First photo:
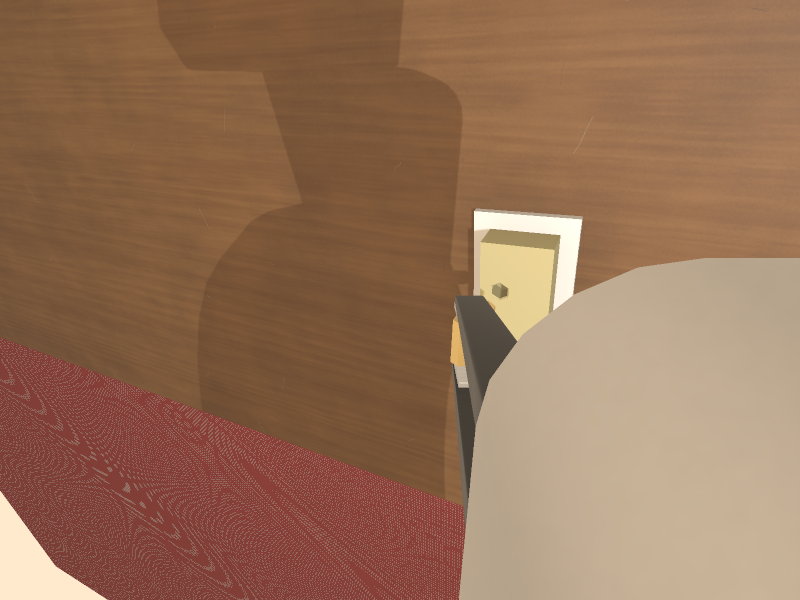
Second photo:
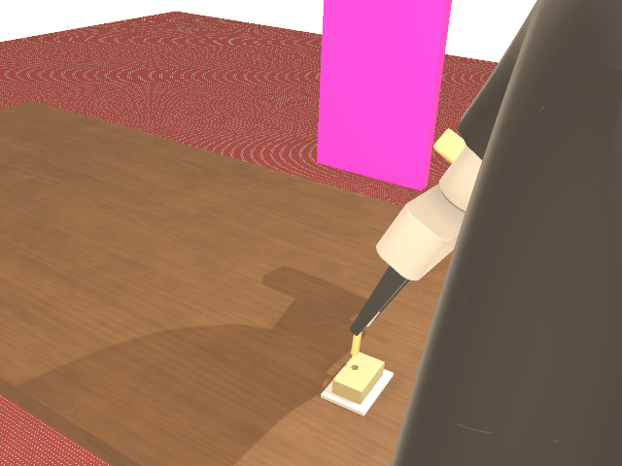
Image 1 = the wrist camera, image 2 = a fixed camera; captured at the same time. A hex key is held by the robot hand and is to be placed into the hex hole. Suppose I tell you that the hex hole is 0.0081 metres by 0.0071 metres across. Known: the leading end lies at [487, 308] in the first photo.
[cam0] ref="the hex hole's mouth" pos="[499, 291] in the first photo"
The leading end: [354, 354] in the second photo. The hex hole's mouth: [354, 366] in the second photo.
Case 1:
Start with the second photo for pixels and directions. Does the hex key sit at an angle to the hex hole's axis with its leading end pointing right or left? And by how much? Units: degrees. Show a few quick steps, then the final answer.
Leading end at [354, 354]
20 mm back along its center line: [357, 337]
If it were straight, that would be at [355, 338]
The difference has a component of 1.2 px right
At about 1.02 px/mm, that's 1.2 / 1.02 = 1.2 mm
Its back end leans asin(1.2 / 20) = 3° that way, so its leading end points left
=> left, 3°
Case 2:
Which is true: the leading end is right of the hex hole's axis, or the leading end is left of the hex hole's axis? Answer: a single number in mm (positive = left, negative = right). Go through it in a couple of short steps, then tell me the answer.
Leading end at [354, 354], hex hole at [354, 366]
Gap along the axis ≈ 15.7 mm
Pushed straight in, it lands at [353, 366]
Its miss has a component of 1.0 px left
Scale that way ≈ 0.99 px/mm
Offset = 1.0 / 0.99 = 1.0 mm
=> 1.0
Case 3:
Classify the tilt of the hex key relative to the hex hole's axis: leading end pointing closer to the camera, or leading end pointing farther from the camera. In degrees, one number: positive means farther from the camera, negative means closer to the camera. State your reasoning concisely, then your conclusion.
Leading end at [354, 354]
20 mm back along its center line: [357, 337]
If it were straight, that would be at [355, 338]
The difference has a component of 1.0 px farther from the camera
At about 0.63 px/mm, that's 1.0 / 0.63 = 1.6 mm
Its back end leans asin(1.6 / 20) = 5° that way, so its leading end points closer to the camera
=> -5
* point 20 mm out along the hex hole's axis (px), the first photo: [487, 313]
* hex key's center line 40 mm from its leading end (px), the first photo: [460, 353]
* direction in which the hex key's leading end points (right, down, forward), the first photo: [0.41, -0.39, 0.82]
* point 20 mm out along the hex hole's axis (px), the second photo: [355, 351]
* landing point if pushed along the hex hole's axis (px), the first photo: [497, 291]
